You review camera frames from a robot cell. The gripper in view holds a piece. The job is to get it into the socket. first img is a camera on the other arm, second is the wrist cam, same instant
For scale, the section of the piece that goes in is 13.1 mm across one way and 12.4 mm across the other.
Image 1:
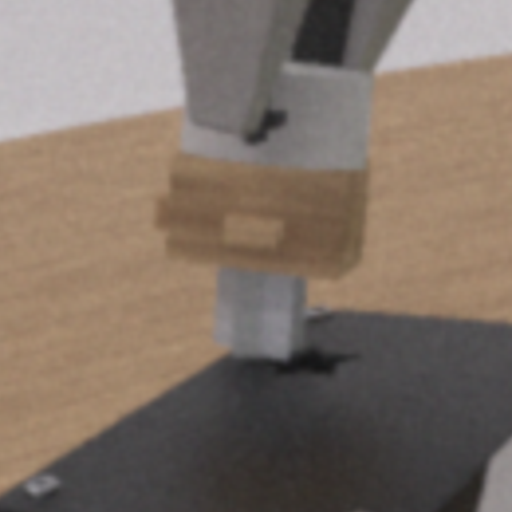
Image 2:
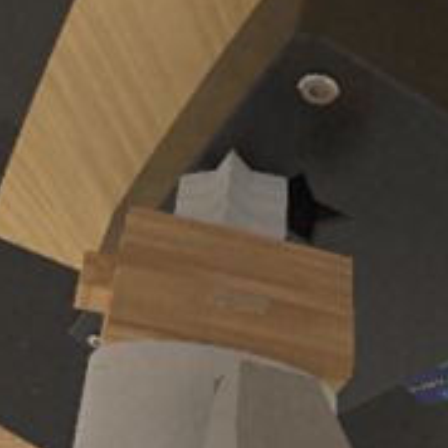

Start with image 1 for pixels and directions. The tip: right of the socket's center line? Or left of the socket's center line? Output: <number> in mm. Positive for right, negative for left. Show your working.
Tip at (258, 348), socket at (306, 361)
Gap along the axis ≈ 1.1 mm
Pushed straight in, it lands at (258, 356)
Its miss has a component of 47.0 px left
Scale that way ≈ 6.98 px/mm
Offset = 47.0 / 6.98 = 6.7 mm
Answer: -6.7
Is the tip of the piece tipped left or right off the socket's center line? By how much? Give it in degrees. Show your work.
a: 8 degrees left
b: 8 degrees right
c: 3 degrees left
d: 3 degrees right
Tip at (258, 348)
30 mm back along its center line: (273, 143)
If it were straight, that would be at (244, 144)
The difference has a component of 29.8 px right
At about 7.17 px/mm, that's 29.8 / 7.17 = 4.2 mm
Its back end leans asin(4.2 / 30) = 8° that way, so its tip points left
Answer: a
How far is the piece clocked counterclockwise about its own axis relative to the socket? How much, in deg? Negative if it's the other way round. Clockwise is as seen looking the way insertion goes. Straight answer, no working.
12
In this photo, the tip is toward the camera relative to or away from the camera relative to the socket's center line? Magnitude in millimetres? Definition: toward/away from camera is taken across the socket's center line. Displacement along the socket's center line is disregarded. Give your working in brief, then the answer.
Image 1: tip at (258, 348), socket at (306, 361)
Image 2: tip at (234, 187), socket at (288, 211)
Let g be the gap along the axis, d the offset away from image 1's camera, and s the offset to the right in image 1
s ≈ -6.7 mm
In image 1 it looks 2.3 mm out along the axis: 0.95 g + 0.3 d = 2.3
In image 2 it looks -1.6 mm out along the axis: 0.77 g - 0.63 d - 0.07 s = -1.6
Solving: g = 1.0 mm, d = 4.5 mm
Answer: away, 4.5 mm
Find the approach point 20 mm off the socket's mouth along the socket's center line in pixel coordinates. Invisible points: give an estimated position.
(297, 225)
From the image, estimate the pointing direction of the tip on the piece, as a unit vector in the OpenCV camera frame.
[-0.10, 0.92, 0.39]
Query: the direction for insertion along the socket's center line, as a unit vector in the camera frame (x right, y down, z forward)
[0.03, 0.90, 0.43]
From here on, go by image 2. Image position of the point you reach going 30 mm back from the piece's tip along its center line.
(213, 398)
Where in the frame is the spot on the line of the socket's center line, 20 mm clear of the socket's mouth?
(257, 341)
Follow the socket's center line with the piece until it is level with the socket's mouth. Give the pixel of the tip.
(236, 181)
